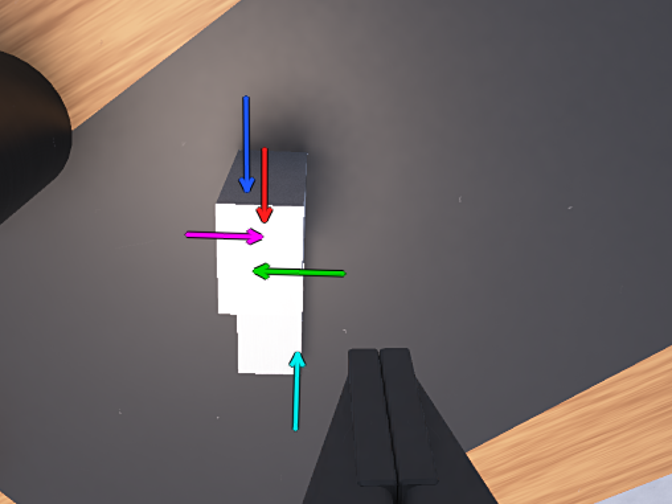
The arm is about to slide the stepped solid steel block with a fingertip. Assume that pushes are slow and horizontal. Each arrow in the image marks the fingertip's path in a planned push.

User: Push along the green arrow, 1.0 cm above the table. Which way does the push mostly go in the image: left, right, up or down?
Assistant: left

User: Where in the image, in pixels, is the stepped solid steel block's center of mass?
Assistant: (267, 248)

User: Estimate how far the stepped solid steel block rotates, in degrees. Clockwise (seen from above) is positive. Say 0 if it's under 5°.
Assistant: 32
